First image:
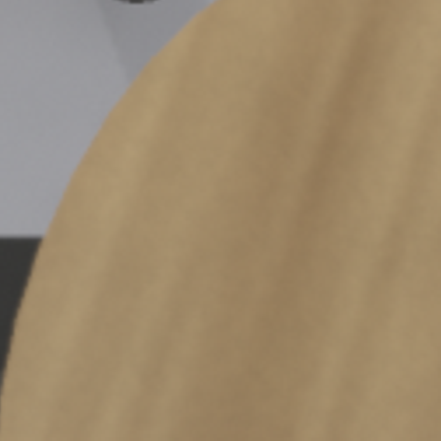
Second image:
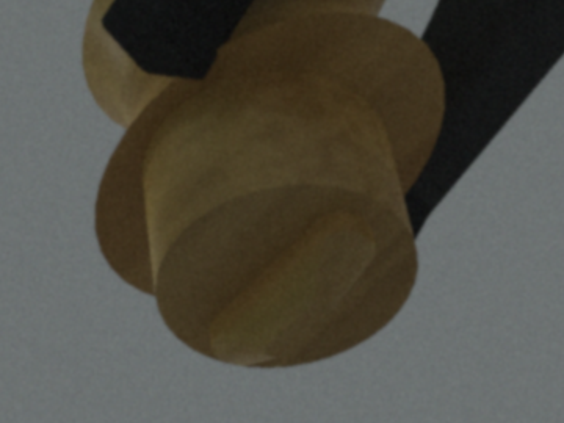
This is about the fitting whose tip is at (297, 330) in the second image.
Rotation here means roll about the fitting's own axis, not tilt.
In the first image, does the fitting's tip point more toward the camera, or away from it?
Away
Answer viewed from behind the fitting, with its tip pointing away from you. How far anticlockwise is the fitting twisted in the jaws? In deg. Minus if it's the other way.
-20
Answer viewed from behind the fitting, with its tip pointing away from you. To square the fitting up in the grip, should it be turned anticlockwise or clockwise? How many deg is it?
Anticlockwise, 20°
